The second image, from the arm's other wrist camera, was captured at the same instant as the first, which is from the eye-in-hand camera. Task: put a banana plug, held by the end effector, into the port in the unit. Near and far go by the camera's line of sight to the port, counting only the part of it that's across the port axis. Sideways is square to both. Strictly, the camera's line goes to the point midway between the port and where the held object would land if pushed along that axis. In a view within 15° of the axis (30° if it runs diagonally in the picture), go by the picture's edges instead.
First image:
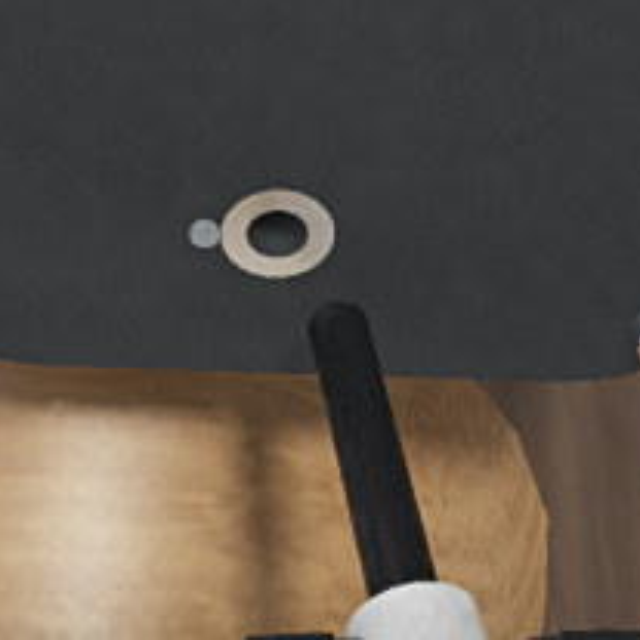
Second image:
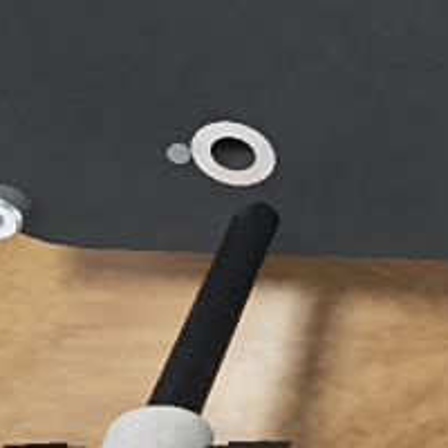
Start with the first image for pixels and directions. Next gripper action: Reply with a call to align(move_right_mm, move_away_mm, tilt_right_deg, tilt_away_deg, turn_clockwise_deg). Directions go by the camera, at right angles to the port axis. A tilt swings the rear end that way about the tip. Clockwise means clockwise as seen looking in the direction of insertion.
align(-3.3, -3.6, -6, -3, 0)
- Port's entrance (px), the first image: (277, 233)
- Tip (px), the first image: (335, 316)
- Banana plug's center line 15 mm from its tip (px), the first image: (396, 564)
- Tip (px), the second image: (259, 213)
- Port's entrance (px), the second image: (233, 153)
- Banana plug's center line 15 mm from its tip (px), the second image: (180, 393)
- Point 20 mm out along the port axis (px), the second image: (84, 381)
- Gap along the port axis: 3.6 mm
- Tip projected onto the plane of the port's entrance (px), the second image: (278, 179)
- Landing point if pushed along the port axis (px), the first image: (329, 269)
